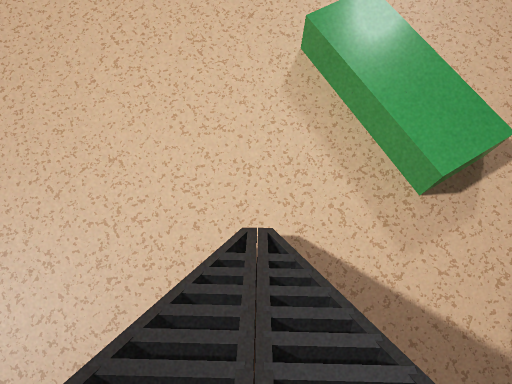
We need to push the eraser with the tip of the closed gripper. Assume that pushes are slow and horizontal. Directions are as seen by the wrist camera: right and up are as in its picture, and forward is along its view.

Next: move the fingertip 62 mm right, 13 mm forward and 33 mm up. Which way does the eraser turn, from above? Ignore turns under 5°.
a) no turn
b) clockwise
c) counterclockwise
c

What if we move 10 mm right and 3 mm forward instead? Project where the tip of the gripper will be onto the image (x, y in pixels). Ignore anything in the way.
(296, 243)
